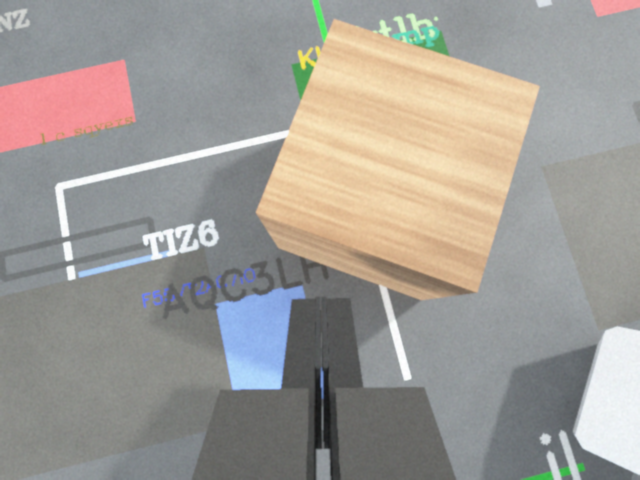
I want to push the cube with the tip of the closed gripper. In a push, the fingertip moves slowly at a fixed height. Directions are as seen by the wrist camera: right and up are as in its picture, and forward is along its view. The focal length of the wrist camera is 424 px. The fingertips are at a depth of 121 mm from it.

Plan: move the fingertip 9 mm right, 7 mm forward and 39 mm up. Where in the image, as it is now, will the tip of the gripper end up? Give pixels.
(350, 198)

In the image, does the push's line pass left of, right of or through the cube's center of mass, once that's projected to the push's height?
Left of it

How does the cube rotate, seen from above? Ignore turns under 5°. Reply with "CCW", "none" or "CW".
CW

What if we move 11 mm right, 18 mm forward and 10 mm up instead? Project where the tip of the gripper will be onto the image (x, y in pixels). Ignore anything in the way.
(355, 288)

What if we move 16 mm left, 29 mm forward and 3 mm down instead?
(274, 323)

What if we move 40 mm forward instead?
(321, 308)
